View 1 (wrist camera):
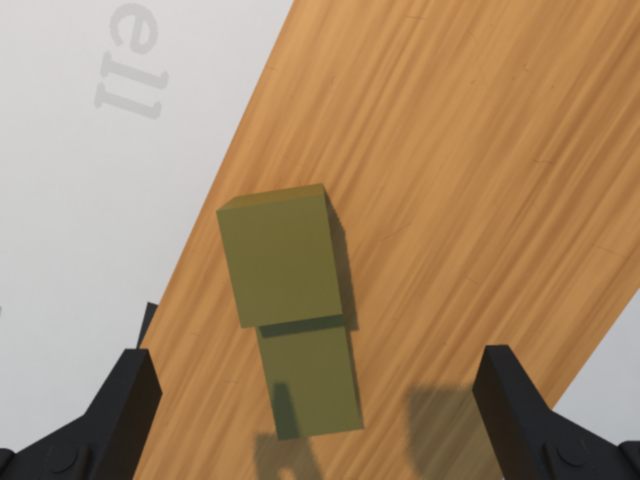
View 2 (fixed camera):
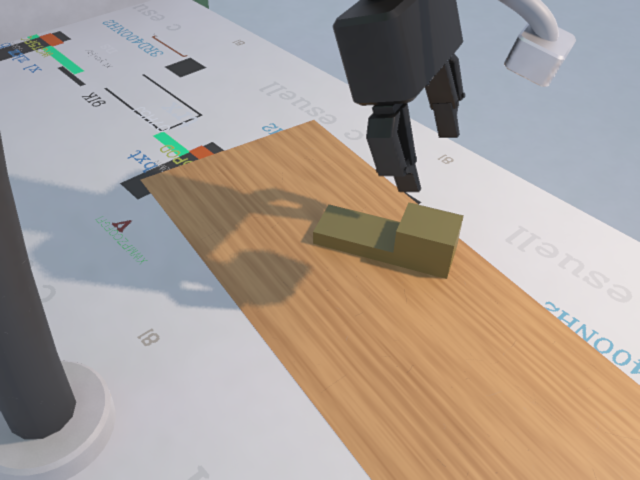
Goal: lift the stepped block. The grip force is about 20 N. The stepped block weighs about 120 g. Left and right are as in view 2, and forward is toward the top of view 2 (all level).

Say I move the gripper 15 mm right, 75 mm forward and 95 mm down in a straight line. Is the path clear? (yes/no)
no
